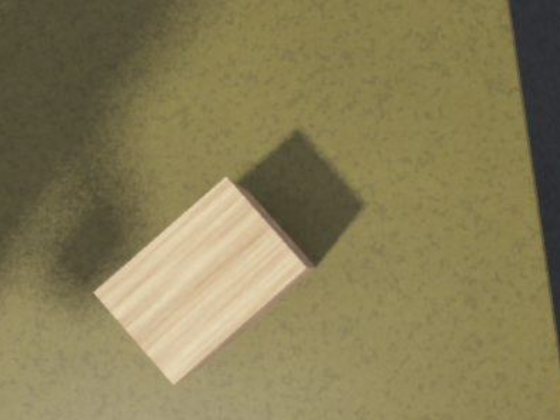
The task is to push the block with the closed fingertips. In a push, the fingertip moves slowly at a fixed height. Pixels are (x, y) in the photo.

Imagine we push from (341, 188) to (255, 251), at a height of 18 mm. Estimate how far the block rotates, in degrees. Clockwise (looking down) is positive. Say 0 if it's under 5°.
0

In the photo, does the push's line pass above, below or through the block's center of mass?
Through it

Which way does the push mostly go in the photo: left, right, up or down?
left
